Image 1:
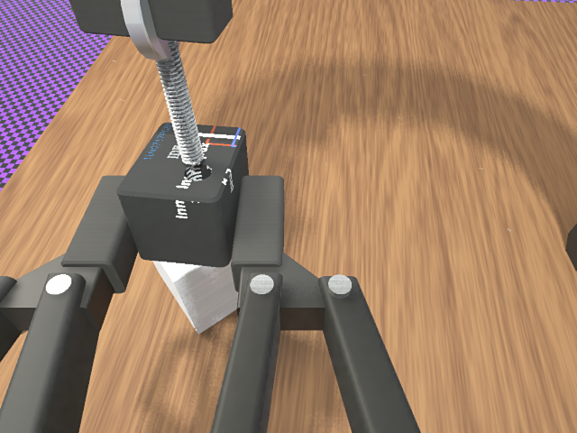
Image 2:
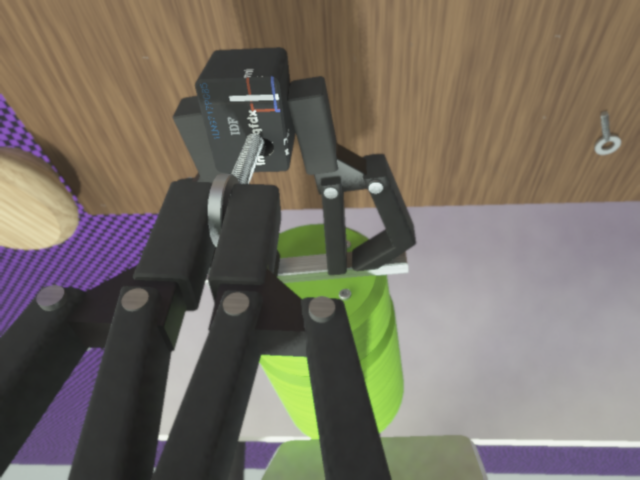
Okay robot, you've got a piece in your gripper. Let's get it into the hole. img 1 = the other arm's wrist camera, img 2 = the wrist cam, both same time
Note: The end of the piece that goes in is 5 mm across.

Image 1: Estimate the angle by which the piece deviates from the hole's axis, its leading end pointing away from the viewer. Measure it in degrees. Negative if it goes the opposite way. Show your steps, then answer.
If it were straight, the piece would be seen about 56° from end-on
It's seen about 57° from end-on
Its rear end leans 57 - 56 = 1° away from the viewer, so its leading end points toward the viewer
Final answer: -1
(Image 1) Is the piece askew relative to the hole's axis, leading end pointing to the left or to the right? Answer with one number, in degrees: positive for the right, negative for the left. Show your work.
Leading end at (193, 158)
20 mm back along its center line: (171, 72)
If it were straight, that would be at (177, 73)
The difference has a component of 5.4 px to the left
At about 5.3 px/mm, that's 5.4 / 5.3 = 1.0 mm
Its rear end leans asin(1.0 / 20) = 3° that way, so its leading end points to the right
Final answer: 3
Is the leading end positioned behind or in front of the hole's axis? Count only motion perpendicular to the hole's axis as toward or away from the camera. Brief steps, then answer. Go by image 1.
Image 1: leading end at (193, 158), hole at (198, 172)
Image 2: leading end at (255, 140), hole at (263, 147)
Let g be the gap along the axis, d the offset away from image 1's camera, and s the offset to the right in image 1
s ≈ -0.5 mm
In image 1 it looks 3.1 mm out along the axis: 0.81 g + 0.59 d = 3.1
In image 2 it looks -1.1 mm out along the axis: 0.54 g - 0.61 d - 0.58 s = -1.1
Solving: g = 1.3 mm, d = 3.4 mm
Final answer: behind
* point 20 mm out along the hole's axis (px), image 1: (182, 87)
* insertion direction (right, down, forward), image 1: [-0.01, 0.73, 0.68]
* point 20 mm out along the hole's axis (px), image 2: (253, 188)
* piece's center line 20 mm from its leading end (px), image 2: (238, 181)
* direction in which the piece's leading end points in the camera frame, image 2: [0.10, -0.68, 0.73]
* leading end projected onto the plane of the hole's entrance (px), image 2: (255, 138)
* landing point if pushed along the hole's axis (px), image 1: (194, 163)
